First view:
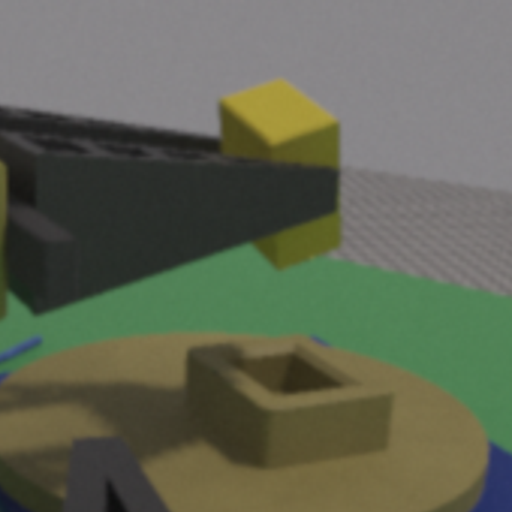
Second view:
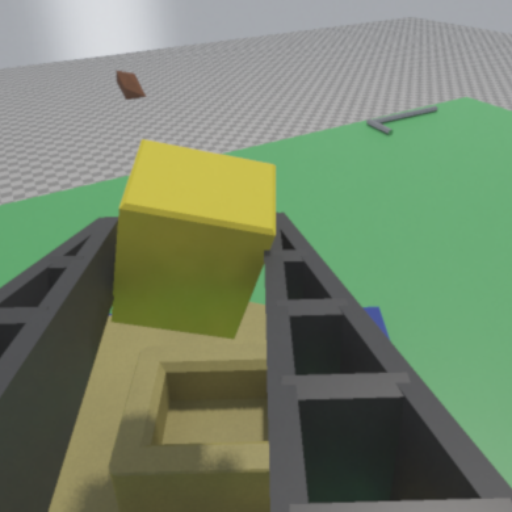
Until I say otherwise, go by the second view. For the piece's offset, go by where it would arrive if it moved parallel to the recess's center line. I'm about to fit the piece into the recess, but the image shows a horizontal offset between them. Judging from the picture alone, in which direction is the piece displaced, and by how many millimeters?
Left, 5.5 mm.
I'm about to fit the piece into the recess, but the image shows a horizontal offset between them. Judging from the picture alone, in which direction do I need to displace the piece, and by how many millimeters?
Right, 5.5 mm.
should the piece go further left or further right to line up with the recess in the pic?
further right
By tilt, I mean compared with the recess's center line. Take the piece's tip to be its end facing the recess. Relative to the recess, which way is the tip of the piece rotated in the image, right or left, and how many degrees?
Left, 12 degrees
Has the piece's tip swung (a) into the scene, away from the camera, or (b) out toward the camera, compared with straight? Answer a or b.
a
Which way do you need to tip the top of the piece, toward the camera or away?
away
